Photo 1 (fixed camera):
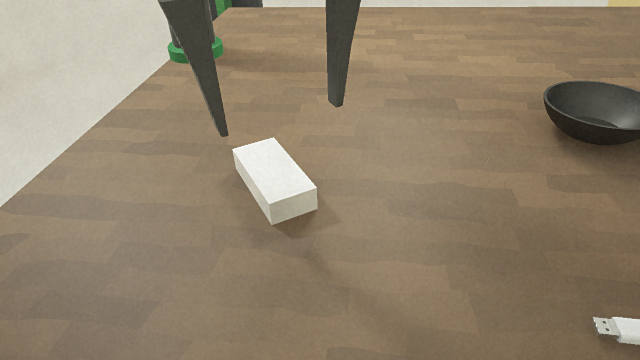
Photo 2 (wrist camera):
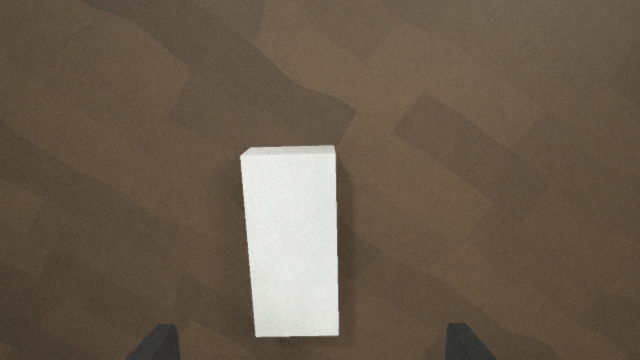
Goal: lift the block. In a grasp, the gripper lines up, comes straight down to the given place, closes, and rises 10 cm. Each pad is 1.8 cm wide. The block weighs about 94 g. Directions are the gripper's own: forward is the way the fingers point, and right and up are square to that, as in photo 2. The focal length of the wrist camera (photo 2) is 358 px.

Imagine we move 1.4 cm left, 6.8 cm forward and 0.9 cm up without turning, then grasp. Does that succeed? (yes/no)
yes

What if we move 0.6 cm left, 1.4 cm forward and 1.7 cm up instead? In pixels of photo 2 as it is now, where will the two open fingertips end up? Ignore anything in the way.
[171, 281] and [421, 280]

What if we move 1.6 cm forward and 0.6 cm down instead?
[195, 327] and [431, 327]

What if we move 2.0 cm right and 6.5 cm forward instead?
[262, 260] and [443, 258]

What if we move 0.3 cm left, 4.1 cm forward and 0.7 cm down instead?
[208, 296] and [411, 295]

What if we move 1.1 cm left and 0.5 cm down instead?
[151, 354] and [415, 354]
